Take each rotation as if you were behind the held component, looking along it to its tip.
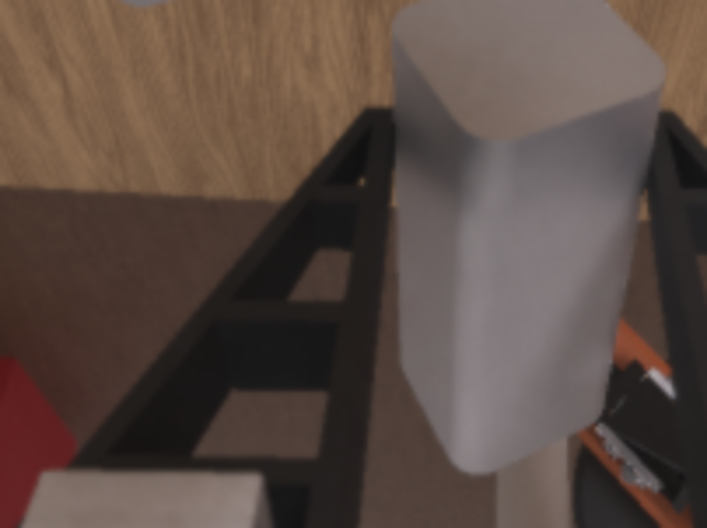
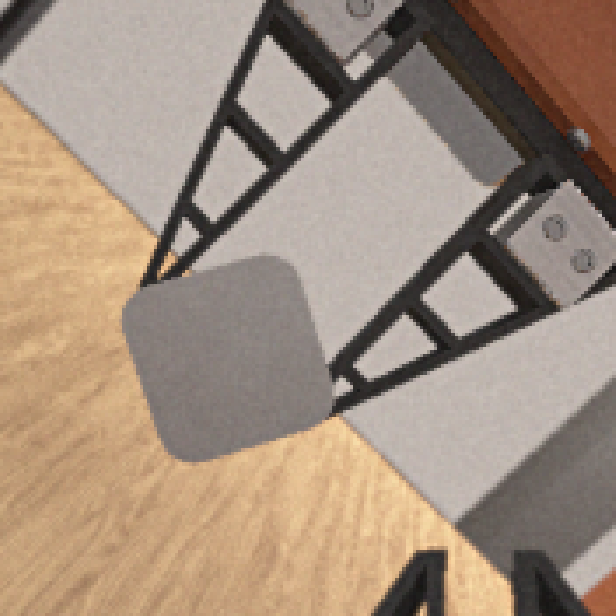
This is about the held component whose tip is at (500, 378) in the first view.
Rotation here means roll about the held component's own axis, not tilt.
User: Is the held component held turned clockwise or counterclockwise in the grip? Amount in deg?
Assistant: Counterclockwise, 28 degrees
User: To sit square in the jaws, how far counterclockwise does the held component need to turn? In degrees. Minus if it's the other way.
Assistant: -28
